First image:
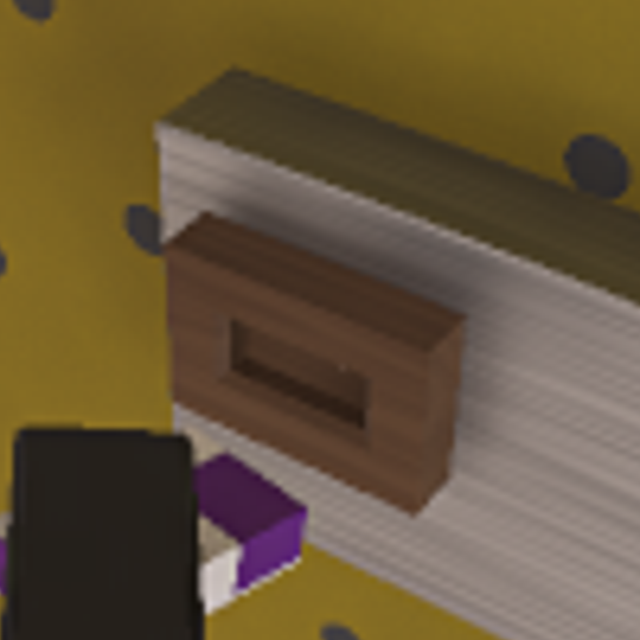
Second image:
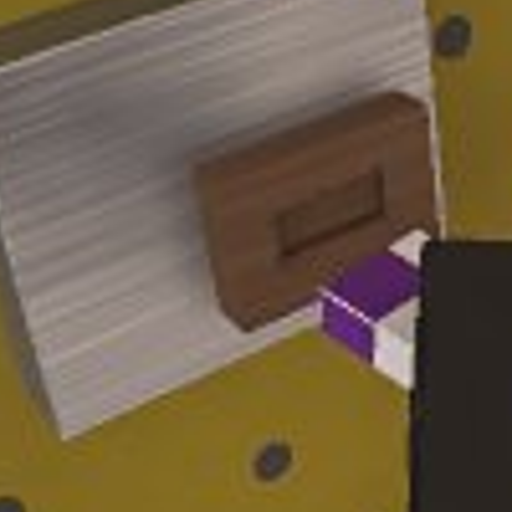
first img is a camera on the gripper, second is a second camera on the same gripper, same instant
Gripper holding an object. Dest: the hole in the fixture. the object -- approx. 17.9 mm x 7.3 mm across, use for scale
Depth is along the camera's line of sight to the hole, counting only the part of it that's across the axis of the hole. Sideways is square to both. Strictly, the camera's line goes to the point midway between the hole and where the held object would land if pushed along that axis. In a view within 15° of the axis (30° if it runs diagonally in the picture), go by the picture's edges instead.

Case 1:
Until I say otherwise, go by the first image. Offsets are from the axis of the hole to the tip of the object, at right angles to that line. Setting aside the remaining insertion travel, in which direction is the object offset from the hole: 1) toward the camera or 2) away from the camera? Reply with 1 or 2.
1

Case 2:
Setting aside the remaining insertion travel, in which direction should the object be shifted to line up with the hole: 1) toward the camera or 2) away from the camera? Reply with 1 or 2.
2

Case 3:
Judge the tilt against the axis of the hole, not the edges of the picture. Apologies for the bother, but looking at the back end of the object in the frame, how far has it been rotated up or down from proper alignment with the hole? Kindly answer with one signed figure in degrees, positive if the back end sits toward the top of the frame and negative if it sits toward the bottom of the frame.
+14°

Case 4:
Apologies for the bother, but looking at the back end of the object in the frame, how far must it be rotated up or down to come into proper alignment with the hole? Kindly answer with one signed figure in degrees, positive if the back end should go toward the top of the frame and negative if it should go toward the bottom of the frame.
-14°

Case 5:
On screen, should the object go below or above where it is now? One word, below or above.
above

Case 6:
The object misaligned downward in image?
Yes

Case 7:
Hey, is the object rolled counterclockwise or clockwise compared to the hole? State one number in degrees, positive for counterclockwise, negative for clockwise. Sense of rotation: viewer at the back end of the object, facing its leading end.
-1
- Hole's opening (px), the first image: x=290, y=380
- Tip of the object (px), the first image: x=244, y=490
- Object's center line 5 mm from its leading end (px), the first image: x=211, y=508
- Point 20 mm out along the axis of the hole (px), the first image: x=186, y=480
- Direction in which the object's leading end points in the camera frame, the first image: [0.75, -0.37, 0.54]
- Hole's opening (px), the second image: x=336, y=217
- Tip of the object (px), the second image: x=369, y=279
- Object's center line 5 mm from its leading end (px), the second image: x=396, y=296
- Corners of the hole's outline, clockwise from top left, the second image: x=277, y=216, x=387, y=171, x=392, y=219, x=285, y=265
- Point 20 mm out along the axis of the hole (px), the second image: x=416, y=271
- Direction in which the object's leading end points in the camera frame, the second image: [-0.75, -0.44, 0.49]
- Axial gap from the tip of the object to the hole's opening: 17.6 mm
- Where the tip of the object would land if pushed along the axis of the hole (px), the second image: x=301, y=231
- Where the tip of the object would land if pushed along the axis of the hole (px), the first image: x=334, y=401
